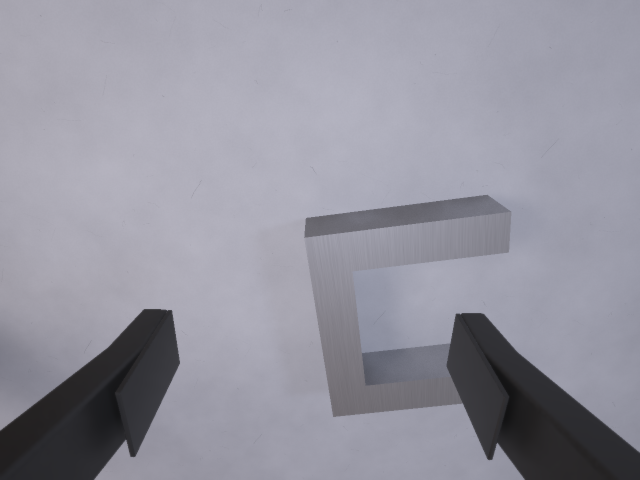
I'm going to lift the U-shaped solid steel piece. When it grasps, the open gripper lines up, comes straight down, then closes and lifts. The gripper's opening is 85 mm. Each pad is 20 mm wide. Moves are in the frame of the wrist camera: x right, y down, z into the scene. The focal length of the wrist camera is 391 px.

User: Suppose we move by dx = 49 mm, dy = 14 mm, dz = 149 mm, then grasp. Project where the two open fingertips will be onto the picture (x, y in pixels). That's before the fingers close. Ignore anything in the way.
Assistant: [326, 303] and [448, 305]

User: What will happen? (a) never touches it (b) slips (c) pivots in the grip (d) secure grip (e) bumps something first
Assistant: e
